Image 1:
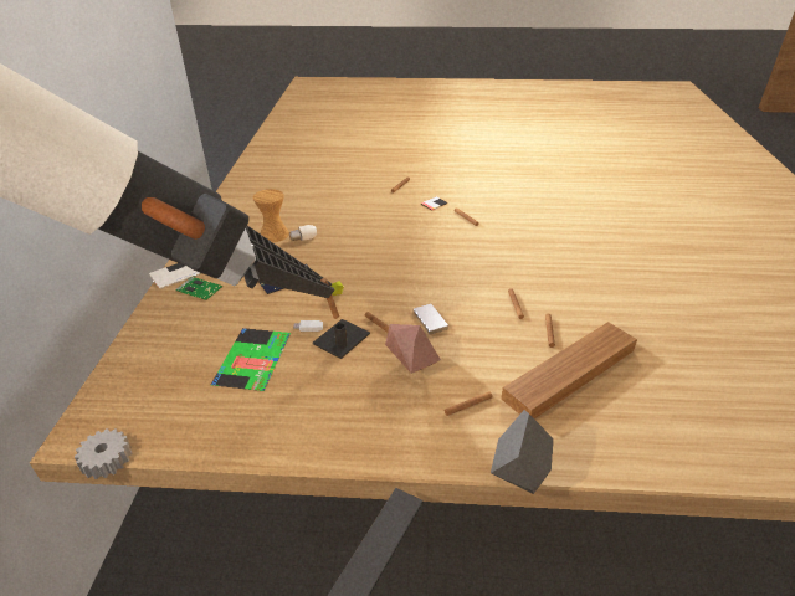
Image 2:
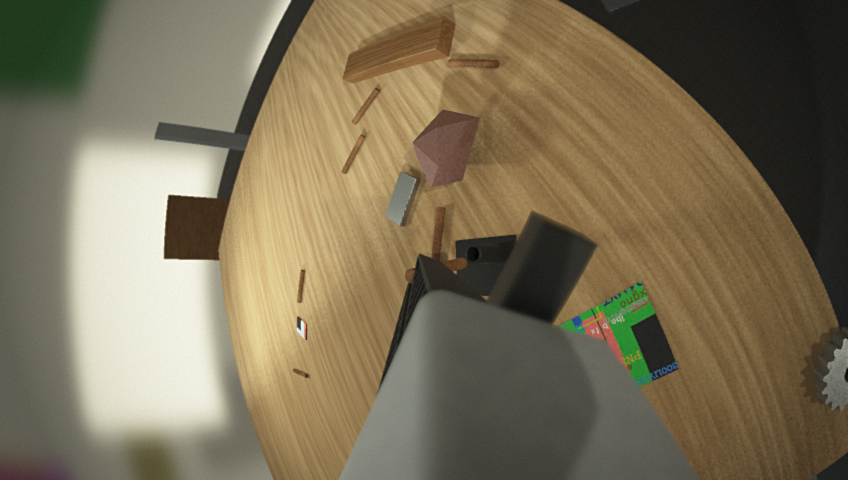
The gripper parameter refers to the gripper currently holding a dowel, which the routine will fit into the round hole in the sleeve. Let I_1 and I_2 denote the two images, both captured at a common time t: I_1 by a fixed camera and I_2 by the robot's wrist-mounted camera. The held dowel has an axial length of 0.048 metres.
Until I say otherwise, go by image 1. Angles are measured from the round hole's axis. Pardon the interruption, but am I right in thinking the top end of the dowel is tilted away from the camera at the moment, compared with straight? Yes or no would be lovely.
No

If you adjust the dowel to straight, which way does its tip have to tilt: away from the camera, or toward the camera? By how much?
Toward the camera, 3 degrees

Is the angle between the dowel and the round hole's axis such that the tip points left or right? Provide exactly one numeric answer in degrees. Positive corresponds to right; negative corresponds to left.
11

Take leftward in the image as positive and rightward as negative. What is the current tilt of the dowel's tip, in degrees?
-11°

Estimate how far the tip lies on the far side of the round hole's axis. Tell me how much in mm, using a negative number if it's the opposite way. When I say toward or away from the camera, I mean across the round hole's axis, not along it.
4.4
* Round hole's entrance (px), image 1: (339, 326)
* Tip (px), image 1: (336, 316)
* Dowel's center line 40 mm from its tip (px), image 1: (325, 286)
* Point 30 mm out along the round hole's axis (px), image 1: (337, 302)
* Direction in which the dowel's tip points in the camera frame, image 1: [0.19, 0.74, 0.65]
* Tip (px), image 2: (462, 263)
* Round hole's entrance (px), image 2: (472, 254)
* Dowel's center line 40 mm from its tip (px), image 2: (421, 273)
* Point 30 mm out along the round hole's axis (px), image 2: (438, 254)
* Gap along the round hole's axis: 9.0 mm
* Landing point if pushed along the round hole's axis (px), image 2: (471, 262)
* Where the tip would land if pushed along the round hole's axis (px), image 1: (337, 323)
